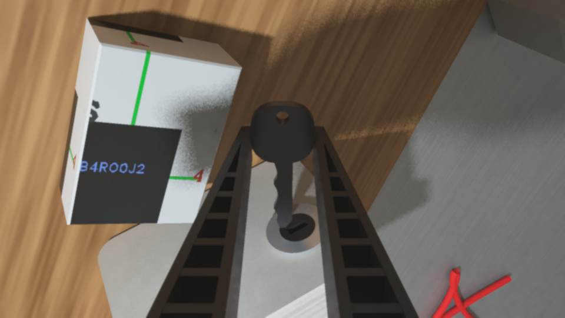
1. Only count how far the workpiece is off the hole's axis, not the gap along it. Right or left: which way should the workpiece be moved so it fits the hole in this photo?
right

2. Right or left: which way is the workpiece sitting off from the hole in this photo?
left

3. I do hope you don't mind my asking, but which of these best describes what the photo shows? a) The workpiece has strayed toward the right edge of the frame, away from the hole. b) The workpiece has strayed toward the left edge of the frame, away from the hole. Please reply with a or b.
b

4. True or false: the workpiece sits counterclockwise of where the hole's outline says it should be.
False.

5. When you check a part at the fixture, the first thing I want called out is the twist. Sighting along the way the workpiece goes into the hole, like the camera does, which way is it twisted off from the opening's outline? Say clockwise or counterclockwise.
clockwise

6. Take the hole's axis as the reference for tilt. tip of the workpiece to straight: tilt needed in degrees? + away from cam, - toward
+8°

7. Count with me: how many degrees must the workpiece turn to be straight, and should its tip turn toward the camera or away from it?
8 degrees, away from the camera.

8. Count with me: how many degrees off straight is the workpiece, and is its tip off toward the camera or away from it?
8 degrees, toward the camera.

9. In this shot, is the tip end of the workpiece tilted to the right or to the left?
It's tilted to the left.
